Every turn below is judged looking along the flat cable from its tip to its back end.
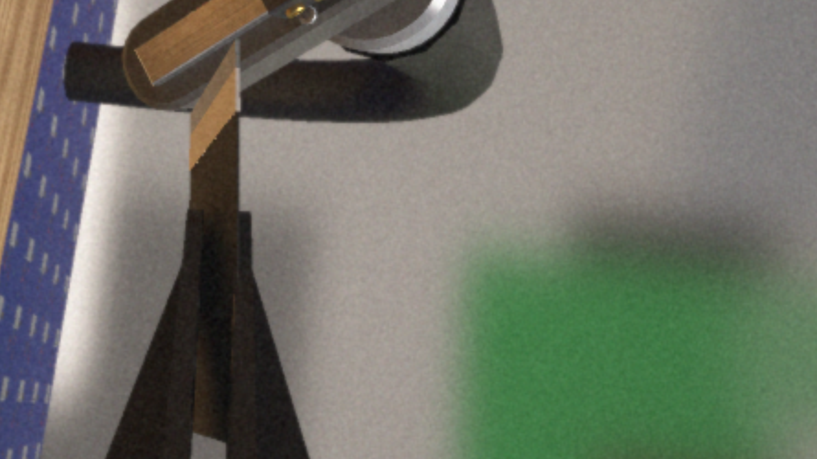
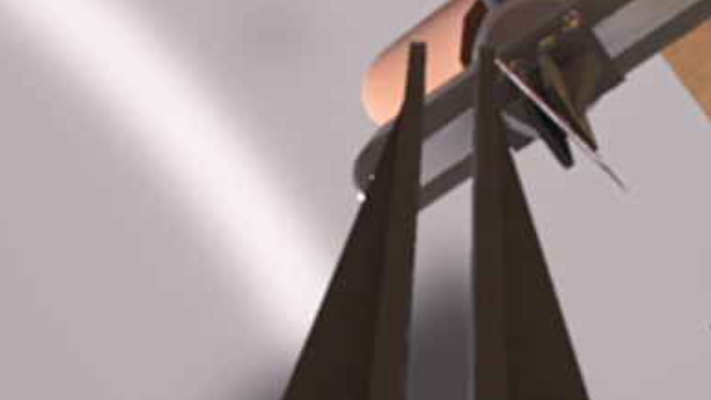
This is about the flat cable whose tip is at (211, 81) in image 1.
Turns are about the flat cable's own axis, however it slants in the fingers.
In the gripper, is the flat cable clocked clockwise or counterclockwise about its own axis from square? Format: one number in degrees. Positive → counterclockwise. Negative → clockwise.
+13

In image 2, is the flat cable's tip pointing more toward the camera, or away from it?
Toward

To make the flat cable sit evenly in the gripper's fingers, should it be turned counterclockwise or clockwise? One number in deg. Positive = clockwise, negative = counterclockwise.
+13
